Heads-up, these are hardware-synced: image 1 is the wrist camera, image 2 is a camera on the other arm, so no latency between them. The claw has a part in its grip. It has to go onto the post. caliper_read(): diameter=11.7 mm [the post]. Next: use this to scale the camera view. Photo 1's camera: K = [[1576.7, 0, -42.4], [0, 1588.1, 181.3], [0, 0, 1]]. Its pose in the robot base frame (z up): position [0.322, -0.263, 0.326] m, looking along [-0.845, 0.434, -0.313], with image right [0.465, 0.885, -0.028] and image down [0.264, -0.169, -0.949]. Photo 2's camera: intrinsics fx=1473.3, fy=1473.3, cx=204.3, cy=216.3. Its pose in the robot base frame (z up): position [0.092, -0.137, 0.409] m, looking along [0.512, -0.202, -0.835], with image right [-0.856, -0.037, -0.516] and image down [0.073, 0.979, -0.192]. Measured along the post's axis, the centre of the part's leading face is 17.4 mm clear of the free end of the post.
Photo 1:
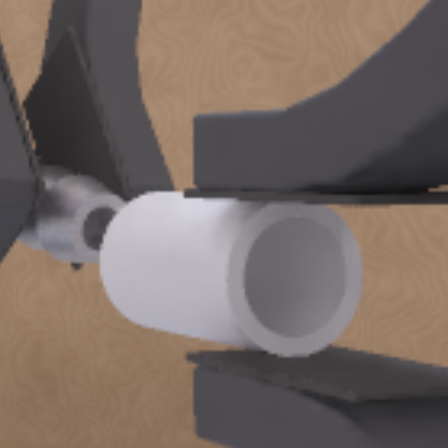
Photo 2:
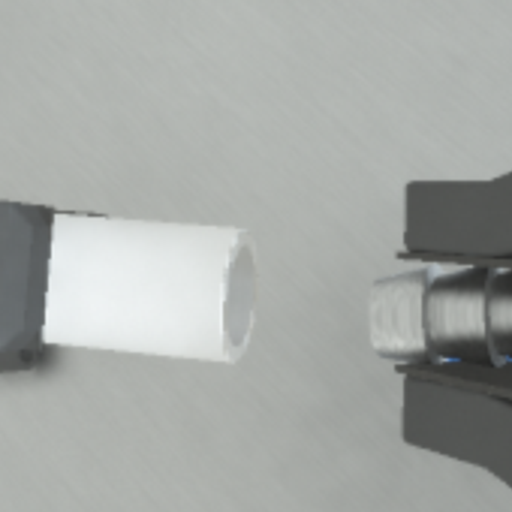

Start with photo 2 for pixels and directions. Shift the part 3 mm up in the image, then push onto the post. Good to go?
No. That move goes the wrong way. Tilt the part's tail end 7° down in the image and 10° away from the camera, pivoting on its leading end. Shift the part 3 mm down in the image. Then guide it straight on.
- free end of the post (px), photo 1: [101, 228]
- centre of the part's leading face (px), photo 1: [159, 259]
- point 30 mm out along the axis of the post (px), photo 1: [246, 283]
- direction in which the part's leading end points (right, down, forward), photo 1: [-0.35, -0.01, 0.94]
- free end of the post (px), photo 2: [382, 317]
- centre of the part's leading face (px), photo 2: [241, 296]
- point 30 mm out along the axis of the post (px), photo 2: [148, 324]
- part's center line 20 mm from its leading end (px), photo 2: [84, 281]
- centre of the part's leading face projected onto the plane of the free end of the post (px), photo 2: [381, 291]
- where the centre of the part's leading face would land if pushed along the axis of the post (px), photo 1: [81, 229]
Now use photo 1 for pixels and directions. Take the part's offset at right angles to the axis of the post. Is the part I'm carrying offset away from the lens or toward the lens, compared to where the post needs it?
It's offset toward the lens.
